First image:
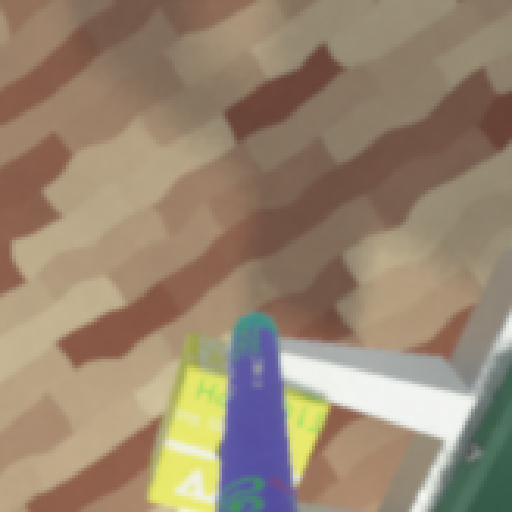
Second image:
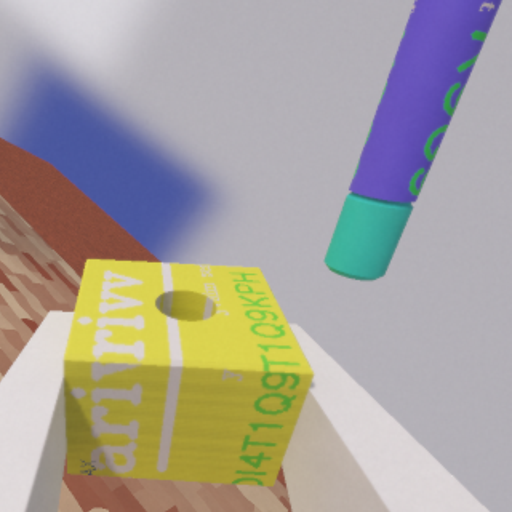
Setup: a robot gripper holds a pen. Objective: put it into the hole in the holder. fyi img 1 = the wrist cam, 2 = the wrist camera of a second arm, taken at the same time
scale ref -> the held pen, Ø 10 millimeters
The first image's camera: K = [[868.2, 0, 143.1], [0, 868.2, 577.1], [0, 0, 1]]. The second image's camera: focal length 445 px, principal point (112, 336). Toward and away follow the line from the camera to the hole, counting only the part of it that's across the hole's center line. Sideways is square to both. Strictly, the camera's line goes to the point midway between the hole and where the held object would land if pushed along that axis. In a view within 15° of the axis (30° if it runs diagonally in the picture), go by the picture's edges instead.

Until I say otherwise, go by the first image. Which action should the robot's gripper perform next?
Swing the pen's back end 3° right and 5° away from the camera, pivoting on its leading end. Shift the pen 7.5 mm left and 29.1 mm away from the camera. Then slide it straight in.
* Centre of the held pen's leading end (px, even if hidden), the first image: (254, 335)
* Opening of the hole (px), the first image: (238, 451)
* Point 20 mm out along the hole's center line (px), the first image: (242, 490)
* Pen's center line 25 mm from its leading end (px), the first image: (255, 365)
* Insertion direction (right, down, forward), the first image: [0.04, -0.55, 0.84]
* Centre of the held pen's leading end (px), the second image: (351, 272)
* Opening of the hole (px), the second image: (185, 304)
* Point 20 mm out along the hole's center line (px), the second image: (202, 188)
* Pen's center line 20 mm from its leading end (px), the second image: (398, 151)
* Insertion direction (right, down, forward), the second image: [-0.03, 0.83, 0.56]
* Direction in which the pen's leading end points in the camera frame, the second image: [-0.10, 0.87, 0.49]
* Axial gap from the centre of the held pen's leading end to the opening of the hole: 4.9 mm
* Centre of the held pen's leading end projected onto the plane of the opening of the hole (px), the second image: (342, 296)
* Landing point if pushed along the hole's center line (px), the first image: (253, 328)
